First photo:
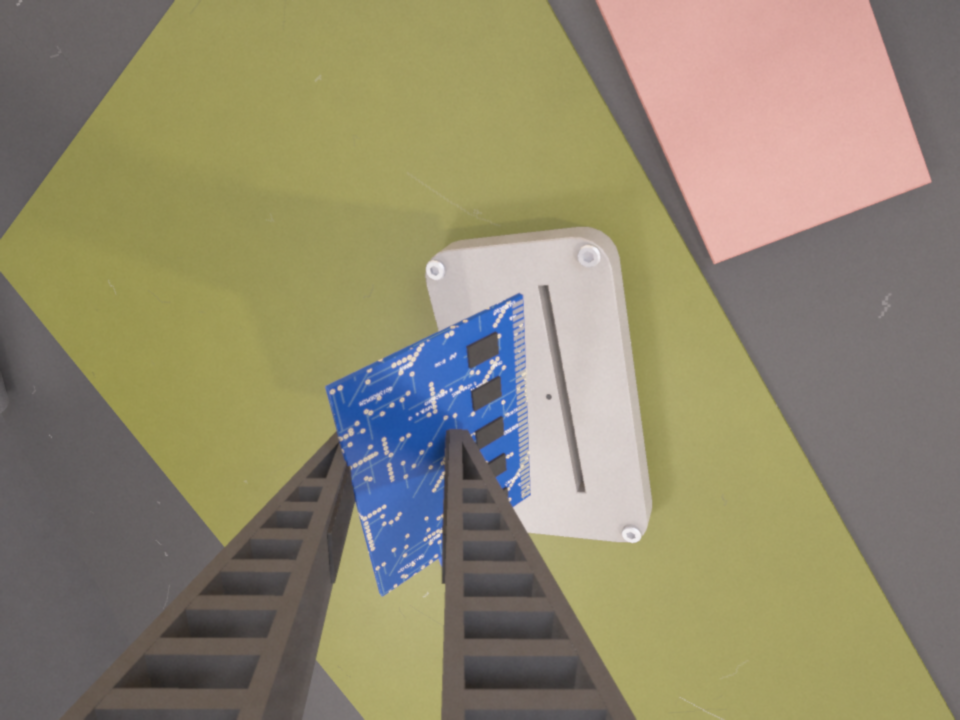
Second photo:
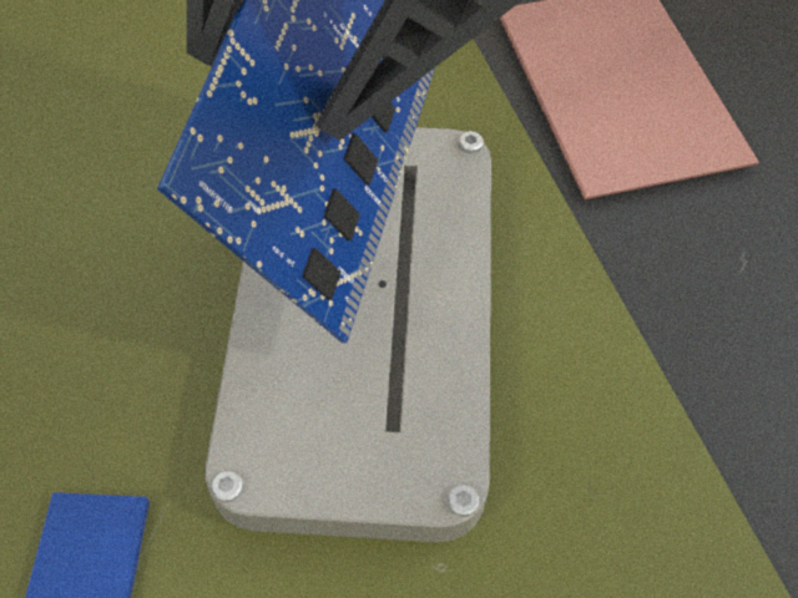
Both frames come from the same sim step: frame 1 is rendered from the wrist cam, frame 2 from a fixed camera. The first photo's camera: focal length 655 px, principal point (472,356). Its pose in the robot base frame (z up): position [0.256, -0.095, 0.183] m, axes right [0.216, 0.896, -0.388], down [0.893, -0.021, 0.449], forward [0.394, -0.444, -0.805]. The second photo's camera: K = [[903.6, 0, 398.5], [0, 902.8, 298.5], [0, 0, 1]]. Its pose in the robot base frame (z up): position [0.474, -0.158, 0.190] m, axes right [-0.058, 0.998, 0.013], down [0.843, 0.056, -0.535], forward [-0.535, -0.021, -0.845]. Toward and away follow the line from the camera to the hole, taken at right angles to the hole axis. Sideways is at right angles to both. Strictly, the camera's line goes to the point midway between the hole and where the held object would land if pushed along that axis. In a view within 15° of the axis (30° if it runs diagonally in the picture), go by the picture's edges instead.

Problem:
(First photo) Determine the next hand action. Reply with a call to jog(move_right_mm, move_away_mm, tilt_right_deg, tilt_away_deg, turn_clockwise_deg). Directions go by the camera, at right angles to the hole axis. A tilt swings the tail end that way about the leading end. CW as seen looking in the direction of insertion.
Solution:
jog(8.3, 6.0, 24, -19, -14)
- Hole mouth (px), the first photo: (563,396)
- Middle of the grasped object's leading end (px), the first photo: (526,404)
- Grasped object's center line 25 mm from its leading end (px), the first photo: (457,445)
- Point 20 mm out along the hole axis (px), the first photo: (544,430)
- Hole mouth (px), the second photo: (402,285)
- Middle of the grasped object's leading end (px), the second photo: (391,195)
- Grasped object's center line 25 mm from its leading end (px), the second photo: (330,126)
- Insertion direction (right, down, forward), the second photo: [-0.01, 0.54, 0.84]
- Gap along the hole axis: 22 mm
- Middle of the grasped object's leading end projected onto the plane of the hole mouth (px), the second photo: (391,251)
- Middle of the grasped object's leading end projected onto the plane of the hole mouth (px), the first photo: (548,369)
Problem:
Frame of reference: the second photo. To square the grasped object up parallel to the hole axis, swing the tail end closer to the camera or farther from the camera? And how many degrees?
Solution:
1 deg closer
